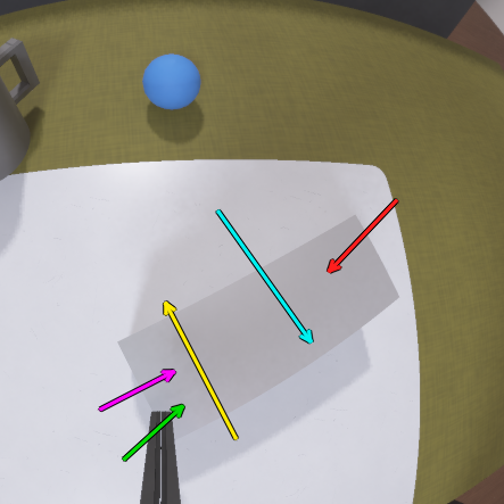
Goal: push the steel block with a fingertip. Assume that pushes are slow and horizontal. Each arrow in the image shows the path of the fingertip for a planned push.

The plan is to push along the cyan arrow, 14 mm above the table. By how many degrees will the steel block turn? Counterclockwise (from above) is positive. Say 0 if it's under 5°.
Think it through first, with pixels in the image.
The push goes from (218, 211) to (310, 341).
In the image, it goes mostly down.
The center of mass is at (264, 324). Projected to the push's height, it's at (259, 325).
The push's line passes right of the center of mass.
Pushing down, right of the center of mass, turns it clockwise.
Answer: -40
